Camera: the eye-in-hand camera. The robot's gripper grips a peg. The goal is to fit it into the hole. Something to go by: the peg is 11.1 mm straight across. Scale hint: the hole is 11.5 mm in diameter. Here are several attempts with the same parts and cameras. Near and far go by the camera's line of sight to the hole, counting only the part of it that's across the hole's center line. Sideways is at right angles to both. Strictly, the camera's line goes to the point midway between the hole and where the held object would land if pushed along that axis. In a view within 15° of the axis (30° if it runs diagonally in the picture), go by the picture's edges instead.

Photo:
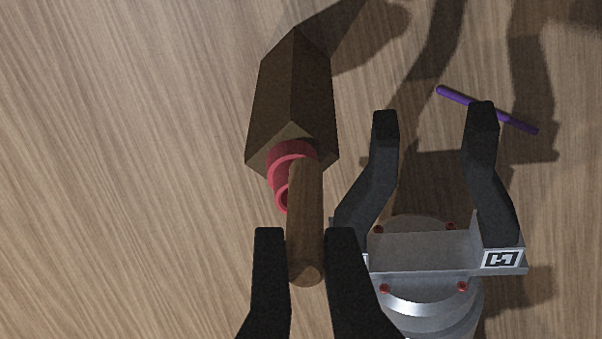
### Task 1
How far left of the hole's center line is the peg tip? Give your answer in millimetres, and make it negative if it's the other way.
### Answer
-4.5

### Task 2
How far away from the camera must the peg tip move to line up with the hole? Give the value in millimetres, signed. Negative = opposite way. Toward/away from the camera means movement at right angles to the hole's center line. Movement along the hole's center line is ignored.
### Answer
13.5

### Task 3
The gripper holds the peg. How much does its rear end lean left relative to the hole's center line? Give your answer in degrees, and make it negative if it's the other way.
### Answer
6
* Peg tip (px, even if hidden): (305, 168)
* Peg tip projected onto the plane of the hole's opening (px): (305, 167)
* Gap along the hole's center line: 0.8 mm

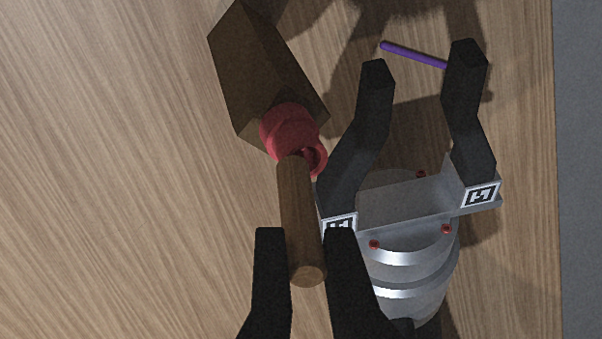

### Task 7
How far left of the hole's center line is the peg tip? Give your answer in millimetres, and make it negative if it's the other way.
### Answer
4.8

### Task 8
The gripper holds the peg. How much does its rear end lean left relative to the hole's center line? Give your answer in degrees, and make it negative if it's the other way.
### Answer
12
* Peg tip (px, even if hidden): (292, 166)
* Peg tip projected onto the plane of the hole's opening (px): (290, 164)
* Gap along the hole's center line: 1.2 mm

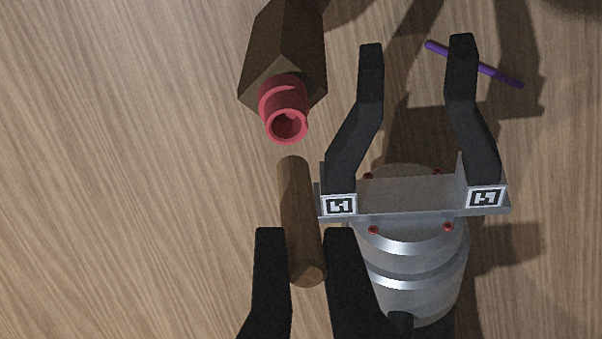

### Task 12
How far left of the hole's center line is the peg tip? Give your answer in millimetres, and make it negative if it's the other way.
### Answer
0.0

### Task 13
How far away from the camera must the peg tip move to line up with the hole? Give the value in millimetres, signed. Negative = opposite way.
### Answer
0.0

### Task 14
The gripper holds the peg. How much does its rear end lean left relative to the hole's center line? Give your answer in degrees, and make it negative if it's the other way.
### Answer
0
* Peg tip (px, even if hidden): (292, 166)
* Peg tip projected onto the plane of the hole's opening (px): (286, 127)
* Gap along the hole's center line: 24.8 mm

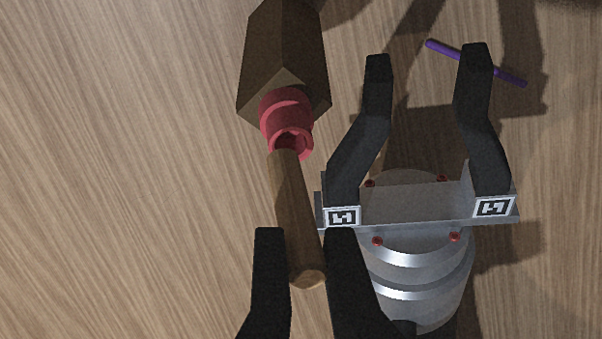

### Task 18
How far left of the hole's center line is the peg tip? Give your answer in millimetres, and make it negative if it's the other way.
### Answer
3.9

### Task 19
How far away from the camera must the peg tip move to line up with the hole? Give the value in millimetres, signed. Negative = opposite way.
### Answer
3.1

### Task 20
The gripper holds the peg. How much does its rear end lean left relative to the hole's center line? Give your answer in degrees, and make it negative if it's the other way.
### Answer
-2
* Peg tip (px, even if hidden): (281, 158)
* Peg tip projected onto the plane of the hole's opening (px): (278, 141)
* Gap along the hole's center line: 10.1 mm

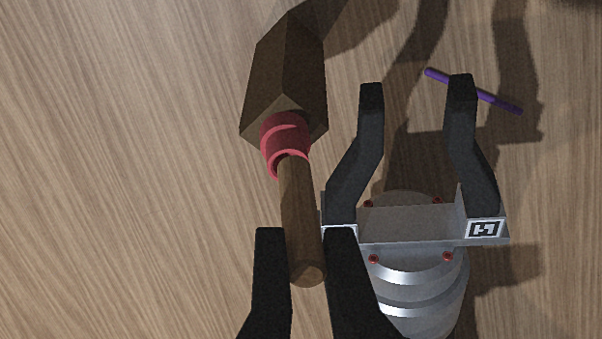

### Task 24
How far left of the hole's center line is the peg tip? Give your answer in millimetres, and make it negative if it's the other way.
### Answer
-1.9

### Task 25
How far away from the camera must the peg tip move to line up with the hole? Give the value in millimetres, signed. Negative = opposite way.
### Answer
13.1

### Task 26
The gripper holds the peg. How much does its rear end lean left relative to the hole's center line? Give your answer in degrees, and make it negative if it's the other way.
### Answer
1
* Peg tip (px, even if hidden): (293, 166)
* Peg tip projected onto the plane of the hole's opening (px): (289, 136)
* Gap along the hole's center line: 18.3 mm

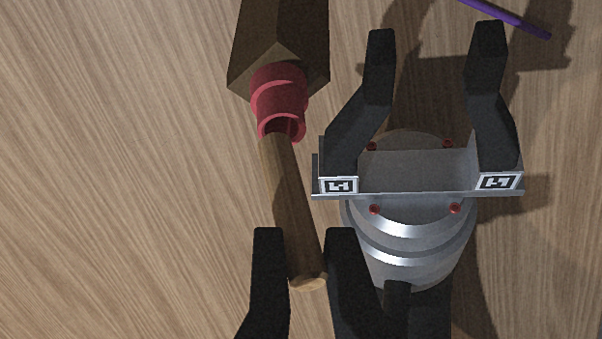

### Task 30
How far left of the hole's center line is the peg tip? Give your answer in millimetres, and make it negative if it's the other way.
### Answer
3.0

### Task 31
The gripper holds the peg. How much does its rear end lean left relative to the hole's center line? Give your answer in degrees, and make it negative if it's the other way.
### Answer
-9
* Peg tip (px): (273, 140)
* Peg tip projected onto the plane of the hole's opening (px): (272, 130)
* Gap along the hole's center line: 4.5 mm

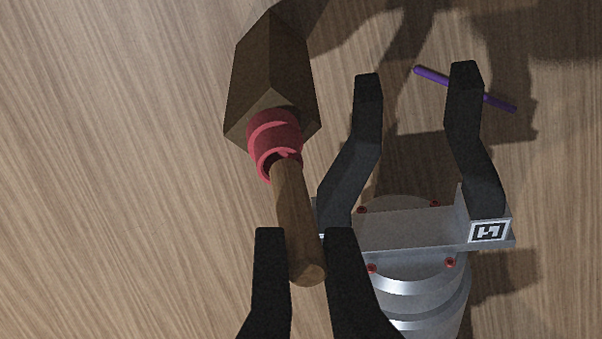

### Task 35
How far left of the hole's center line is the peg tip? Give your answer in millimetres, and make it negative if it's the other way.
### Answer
-1.4

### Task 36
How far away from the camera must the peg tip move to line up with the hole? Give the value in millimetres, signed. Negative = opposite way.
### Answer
-1.1

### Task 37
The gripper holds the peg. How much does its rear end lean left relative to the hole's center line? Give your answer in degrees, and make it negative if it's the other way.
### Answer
0
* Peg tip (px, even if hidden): (285, 169)
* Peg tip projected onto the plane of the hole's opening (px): (284, 168)
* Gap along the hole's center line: 0.8 mm

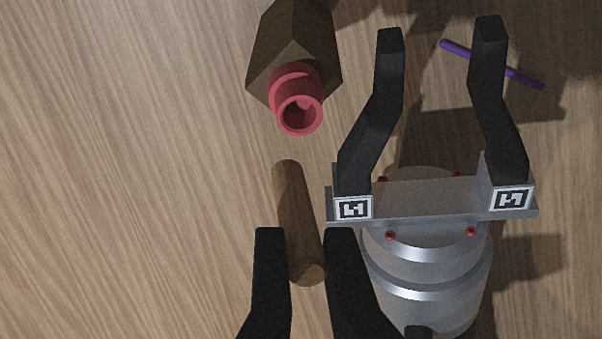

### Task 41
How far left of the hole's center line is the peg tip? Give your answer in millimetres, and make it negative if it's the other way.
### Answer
7.5

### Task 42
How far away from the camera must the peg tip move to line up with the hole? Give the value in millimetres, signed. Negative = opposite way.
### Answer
-13.4

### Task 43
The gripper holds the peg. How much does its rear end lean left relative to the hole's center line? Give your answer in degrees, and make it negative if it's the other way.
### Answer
-2
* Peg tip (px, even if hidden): (286, 171)
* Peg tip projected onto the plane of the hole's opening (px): (283, 152)
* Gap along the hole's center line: 11.7 mm
